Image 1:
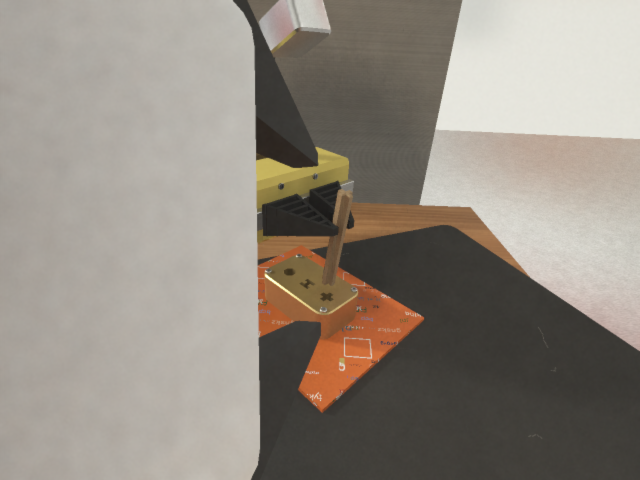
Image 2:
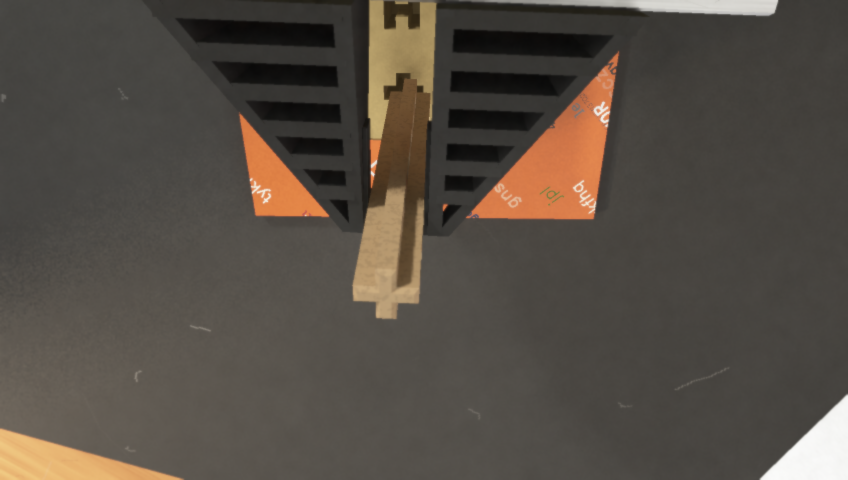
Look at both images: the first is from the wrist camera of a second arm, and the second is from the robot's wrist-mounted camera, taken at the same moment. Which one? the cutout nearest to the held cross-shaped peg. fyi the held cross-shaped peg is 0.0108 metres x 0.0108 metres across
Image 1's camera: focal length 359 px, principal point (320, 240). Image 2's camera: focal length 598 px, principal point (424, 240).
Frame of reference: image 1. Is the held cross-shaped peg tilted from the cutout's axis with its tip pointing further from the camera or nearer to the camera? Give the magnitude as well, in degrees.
further, 4.5°
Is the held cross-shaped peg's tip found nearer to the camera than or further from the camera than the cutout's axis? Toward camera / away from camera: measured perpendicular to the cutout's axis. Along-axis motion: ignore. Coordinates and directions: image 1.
further
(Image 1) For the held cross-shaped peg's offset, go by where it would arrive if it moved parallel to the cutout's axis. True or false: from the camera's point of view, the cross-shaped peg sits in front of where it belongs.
False
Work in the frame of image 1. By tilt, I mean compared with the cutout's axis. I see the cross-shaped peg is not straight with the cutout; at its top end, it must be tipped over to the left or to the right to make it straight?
It must be tipped to the left.
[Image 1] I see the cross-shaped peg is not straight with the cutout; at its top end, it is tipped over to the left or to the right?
It is tipped to the right.
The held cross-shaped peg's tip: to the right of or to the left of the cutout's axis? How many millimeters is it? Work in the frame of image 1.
right, 0.1 mm
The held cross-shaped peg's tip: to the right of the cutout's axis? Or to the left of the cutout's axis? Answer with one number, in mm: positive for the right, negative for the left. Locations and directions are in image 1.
0.1
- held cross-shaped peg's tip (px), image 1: (328, 282)
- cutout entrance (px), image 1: (326, 296)
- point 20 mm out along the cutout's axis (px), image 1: (328, 276)
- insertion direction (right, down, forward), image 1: [-0.05, 0.86, 0.51]
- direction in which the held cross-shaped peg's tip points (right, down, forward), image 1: [-0.13, 0.80, 0.58]
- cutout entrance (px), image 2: (403, 92)
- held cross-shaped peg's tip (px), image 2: (410, 96)
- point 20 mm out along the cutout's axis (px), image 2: (398, 114)
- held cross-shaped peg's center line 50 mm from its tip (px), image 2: (398, 194)
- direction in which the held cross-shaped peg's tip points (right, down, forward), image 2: [0.03, -0.59, 0.80]
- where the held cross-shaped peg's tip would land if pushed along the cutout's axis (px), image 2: (412, 85)
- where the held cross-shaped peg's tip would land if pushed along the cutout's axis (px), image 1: (327, 294)
